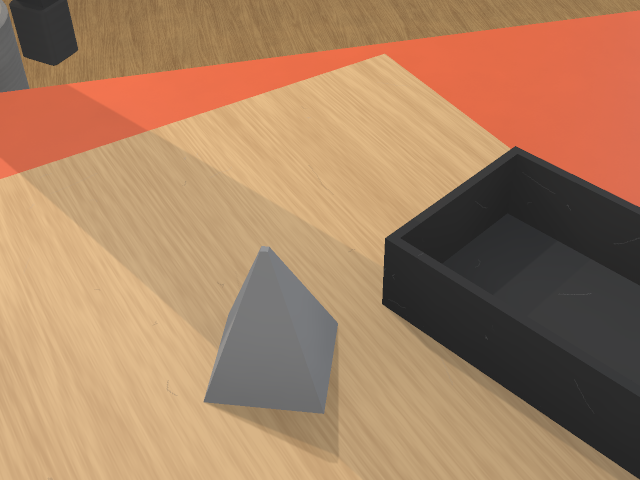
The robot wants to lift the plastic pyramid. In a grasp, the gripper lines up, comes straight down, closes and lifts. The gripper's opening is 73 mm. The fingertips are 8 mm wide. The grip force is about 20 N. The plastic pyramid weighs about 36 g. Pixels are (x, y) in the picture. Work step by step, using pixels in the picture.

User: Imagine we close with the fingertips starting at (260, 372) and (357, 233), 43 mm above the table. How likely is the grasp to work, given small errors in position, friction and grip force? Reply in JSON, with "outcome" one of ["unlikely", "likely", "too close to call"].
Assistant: Way in: clear.
Between the pads: nothing. They close 6 mm to the side of it.
Answer: {"outcome": "unlikely"}
